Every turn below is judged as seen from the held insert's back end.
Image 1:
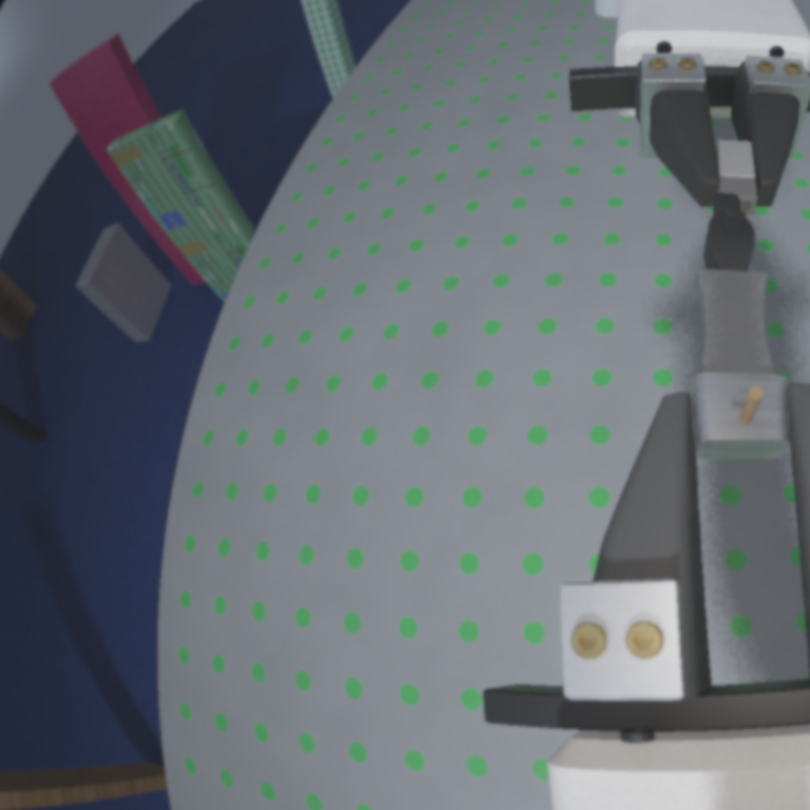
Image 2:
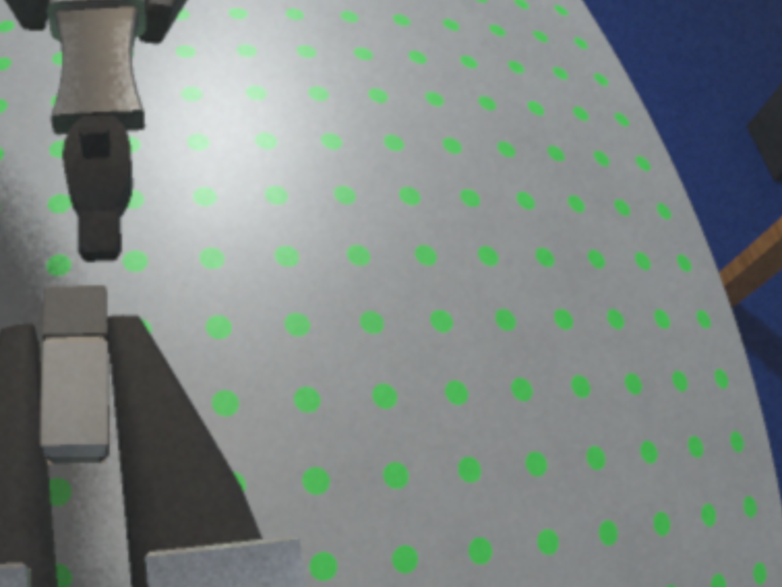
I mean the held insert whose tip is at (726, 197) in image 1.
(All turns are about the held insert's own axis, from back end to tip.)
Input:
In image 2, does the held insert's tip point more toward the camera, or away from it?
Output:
Toward
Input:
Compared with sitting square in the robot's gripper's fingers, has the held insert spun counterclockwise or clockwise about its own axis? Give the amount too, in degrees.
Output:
Clockwise, 13 deg
